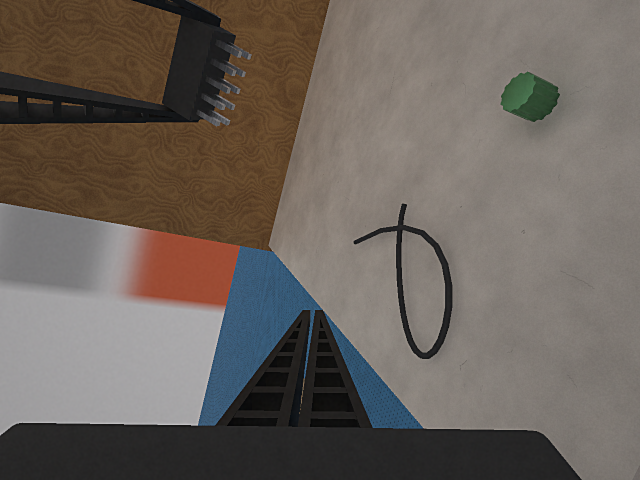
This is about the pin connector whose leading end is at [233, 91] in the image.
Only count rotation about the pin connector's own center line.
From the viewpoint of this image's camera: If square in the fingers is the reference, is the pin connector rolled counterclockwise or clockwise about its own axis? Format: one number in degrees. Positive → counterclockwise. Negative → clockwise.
-5
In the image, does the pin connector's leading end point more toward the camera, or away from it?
Toward
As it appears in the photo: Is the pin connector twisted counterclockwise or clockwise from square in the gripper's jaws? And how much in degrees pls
5° clockwise
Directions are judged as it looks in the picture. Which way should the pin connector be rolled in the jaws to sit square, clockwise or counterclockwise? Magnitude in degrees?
5° counterclockwise
